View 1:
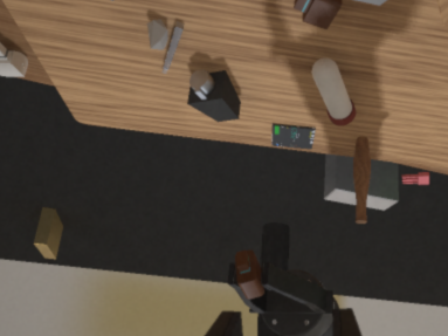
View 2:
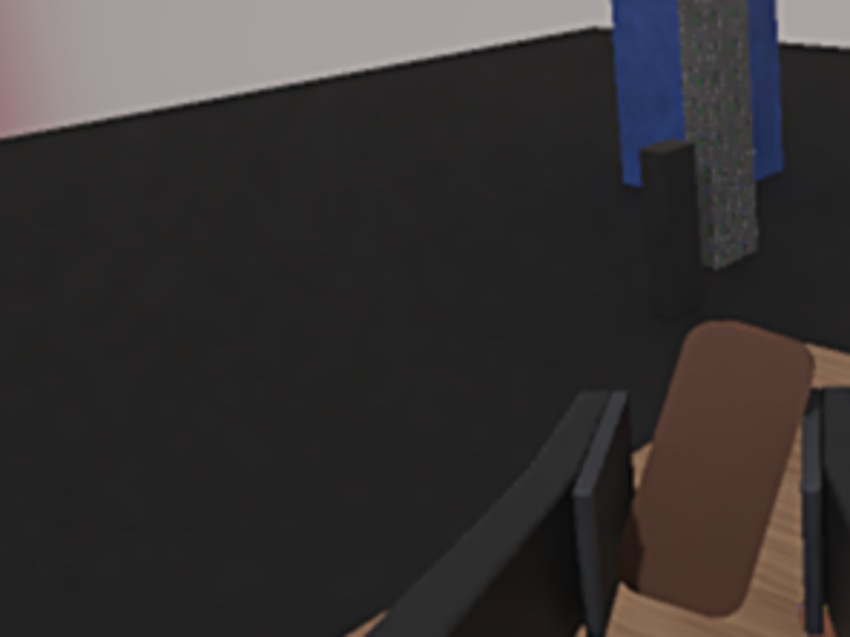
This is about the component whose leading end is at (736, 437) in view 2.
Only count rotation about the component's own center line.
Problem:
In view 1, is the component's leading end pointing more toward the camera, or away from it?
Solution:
Toward
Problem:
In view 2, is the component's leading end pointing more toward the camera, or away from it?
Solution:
Away
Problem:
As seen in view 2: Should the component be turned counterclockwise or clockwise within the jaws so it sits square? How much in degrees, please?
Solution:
19 degrees counterclockwise
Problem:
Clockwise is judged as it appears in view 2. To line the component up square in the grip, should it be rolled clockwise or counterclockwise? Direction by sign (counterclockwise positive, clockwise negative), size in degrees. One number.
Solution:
+19
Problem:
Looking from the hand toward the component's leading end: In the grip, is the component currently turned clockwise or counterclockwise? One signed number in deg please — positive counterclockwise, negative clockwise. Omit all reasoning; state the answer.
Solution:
-19
